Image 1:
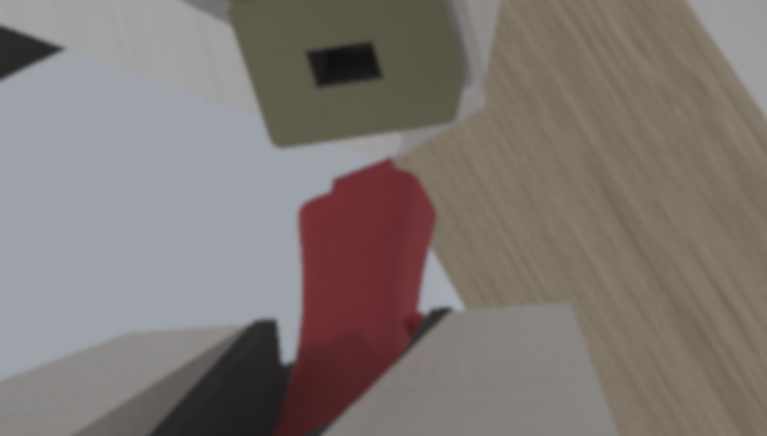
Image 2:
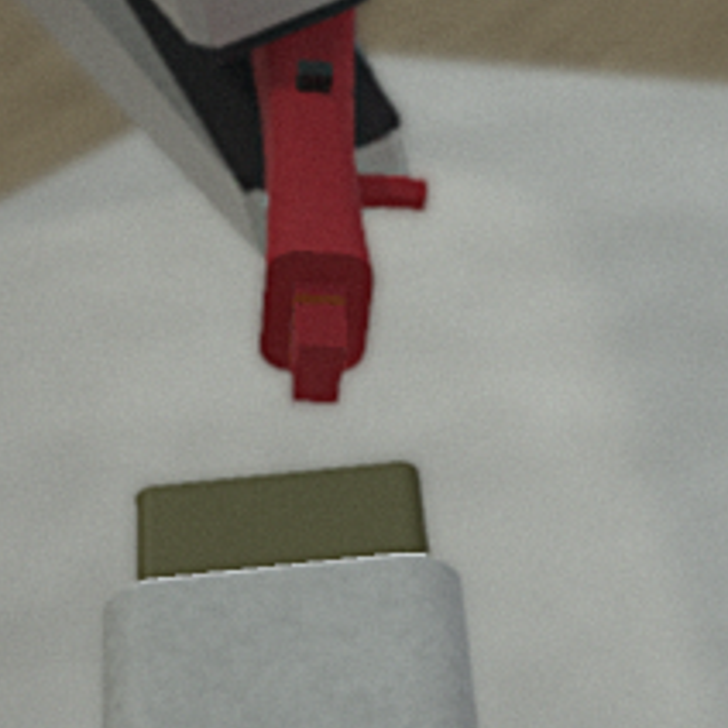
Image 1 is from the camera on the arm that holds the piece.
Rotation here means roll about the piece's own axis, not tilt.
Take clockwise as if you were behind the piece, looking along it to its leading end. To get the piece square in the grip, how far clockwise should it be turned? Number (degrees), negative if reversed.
16.2
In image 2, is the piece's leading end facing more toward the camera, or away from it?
toward
